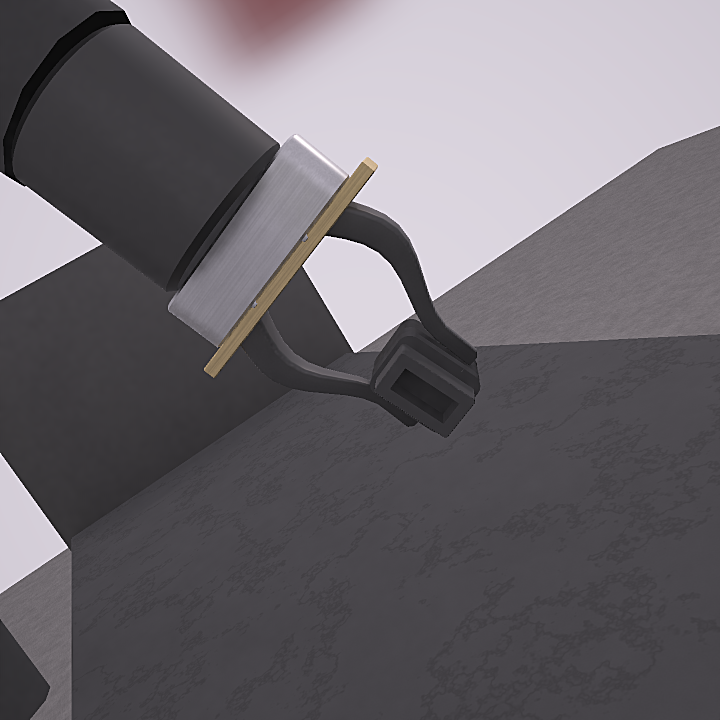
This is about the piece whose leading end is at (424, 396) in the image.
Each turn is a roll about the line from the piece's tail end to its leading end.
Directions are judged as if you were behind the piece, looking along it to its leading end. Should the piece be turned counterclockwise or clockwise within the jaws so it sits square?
counterclockwise
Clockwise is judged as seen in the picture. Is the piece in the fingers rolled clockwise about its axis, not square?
no
